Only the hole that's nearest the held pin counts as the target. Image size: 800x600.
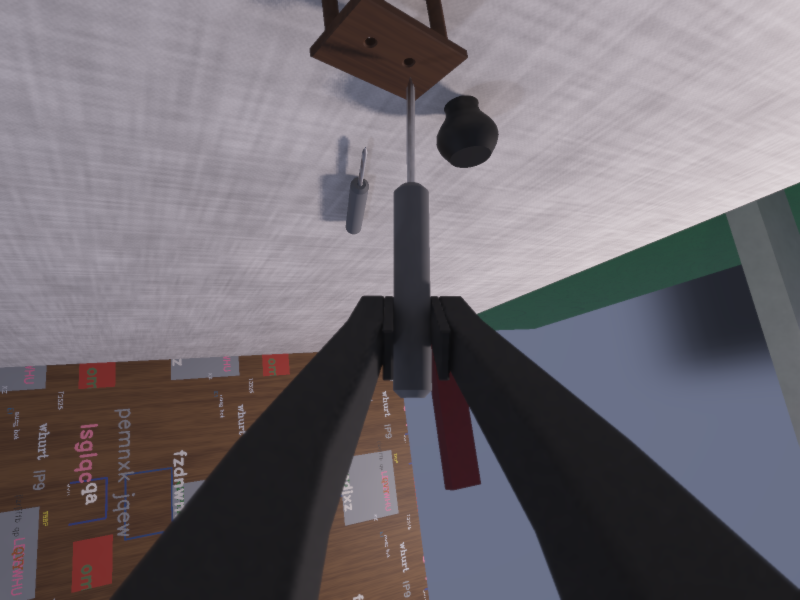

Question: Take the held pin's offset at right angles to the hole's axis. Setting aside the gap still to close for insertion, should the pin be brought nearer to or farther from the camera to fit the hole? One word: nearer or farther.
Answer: nearer
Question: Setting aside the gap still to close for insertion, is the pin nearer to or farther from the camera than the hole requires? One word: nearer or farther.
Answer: farther
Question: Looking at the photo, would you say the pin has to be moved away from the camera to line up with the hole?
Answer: No
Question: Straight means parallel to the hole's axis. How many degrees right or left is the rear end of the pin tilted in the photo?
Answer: 7° left.
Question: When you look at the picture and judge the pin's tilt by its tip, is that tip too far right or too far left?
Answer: The tip is too far right.
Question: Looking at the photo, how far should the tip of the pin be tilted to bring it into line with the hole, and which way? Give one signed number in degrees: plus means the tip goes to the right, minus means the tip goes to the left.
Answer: -7°
